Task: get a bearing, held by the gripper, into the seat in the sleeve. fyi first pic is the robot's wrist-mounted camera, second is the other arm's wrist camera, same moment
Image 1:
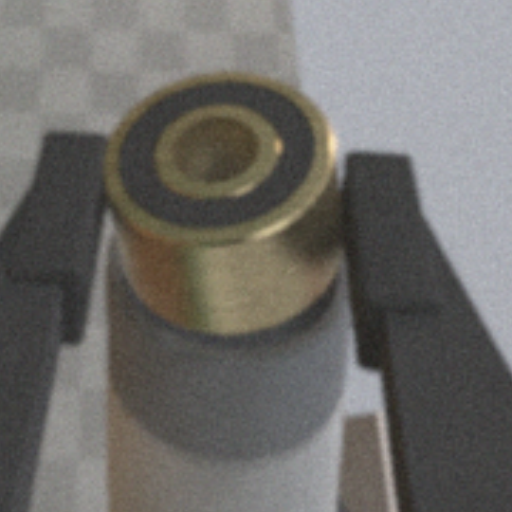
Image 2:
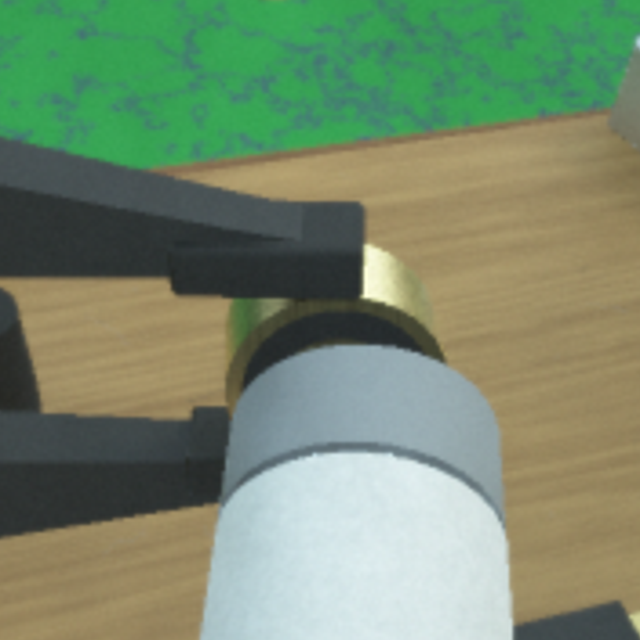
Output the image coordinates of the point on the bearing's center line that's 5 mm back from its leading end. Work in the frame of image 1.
(223, 189)

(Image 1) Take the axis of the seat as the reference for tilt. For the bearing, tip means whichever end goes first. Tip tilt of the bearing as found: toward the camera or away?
As found, the tip is tilted 7° away from the camera.

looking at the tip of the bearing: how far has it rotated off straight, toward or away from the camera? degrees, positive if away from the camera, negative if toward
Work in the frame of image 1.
+7°

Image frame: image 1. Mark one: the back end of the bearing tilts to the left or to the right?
left

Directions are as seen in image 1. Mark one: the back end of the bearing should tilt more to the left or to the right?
right

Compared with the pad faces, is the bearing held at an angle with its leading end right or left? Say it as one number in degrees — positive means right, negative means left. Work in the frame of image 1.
10

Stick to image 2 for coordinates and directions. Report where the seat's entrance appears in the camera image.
(364, 436)

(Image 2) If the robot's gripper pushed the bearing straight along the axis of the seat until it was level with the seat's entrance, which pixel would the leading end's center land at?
(334, 433)

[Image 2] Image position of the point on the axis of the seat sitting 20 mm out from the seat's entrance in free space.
(370, 280)

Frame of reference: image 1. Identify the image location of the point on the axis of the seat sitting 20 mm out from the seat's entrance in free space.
(236, 69)

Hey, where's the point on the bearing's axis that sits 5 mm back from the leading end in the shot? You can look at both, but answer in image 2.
(333, 357)

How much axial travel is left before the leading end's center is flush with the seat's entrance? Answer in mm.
5.1 mm

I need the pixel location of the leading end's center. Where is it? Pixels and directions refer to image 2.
(337, 389)

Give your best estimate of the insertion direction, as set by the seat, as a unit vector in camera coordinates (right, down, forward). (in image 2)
[-0.09, 0.62, -0.78]

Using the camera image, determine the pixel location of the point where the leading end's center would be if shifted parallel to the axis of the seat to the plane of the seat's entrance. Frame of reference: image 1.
(229, 279)

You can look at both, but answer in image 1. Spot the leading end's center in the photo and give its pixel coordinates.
(231, 232)

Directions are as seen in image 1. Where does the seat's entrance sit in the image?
(229, 258)
